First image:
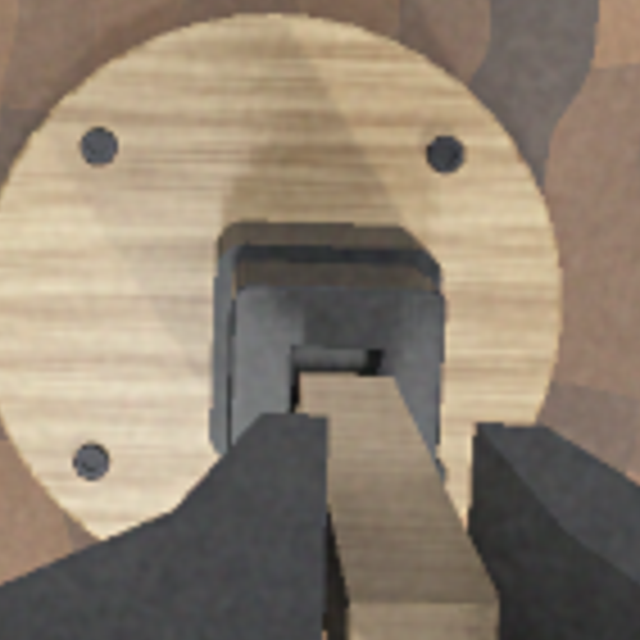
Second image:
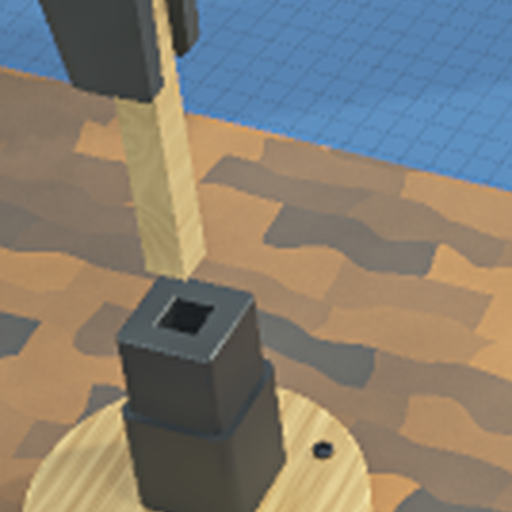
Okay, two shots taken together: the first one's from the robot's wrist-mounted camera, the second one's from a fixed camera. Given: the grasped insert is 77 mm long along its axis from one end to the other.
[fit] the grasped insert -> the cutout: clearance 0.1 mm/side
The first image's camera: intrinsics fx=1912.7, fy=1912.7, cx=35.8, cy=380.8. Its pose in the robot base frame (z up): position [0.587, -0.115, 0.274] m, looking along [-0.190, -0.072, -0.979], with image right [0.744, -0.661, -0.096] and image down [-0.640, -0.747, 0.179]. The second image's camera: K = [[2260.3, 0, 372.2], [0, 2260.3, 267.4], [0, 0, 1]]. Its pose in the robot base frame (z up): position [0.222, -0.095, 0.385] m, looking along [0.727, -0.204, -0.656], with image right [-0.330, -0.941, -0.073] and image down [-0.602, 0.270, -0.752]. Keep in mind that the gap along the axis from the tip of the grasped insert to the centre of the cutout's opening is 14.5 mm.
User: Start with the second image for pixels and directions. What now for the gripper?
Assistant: It's lined up and straight, so push it straight in.

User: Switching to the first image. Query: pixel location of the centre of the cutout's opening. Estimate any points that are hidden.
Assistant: (335, 392)

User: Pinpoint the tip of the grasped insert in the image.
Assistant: (343, 419)

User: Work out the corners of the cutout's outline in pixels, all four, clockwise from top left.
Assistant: (293, 347), (381, 350), (376, 436), (289, 432)

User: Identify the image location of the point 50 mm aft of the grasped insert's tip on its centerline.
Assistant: (384, 554)

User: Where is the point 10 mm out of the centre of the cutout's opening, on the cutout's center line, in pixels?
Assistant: (340, 410)

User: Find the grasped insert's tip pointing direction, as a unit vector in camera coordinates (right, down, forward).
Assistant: [0.10, -0.18, 0.98]

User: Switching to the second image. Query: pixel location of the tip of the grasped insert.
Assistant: (176, 262)

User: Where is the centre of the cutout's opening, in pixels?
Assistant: (185, 315)

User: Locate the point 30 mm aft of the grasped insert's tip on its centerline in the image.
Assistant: (156, 147)

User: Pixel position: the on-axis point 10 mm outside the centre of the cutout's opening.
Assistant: (179, 279)

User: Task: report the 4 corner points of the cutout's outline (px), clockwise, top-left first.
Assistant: (175, 296), (214, 305), (195, 334), (155, 324)

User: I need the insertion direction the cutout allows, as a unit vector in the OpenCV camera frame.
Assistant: [0.07, 0.75, 0.66]

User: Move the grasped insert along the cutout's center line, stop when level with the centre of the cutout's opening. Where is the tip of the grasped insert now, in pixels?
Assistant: (185, 315)

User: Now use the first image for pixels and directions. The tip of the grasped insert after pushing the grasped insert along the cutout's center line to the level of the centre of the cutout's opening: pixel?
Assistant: (335, 392)
